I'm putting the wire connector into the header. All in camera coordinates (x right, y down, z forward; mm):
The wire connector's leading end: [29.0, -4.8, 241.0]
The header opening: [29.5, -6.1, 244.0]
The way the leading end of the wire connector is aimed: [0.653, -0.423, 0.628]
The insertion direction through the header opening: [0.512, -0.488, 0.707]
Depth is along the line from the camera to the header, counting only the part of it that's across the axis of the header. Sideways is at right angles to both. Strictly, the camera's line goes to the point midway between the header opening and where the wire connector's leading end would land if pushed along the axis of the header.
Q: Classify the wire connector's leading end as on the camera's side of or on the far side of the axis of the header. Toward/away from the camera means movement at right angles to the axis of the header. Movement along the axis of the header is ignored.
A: Camera's side
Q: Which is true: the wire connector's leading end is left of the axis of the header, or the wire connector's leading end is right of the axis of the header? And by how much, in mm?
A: 0.7 mm right
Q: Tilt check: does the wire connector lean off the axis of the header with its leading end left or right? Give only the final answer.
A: Right
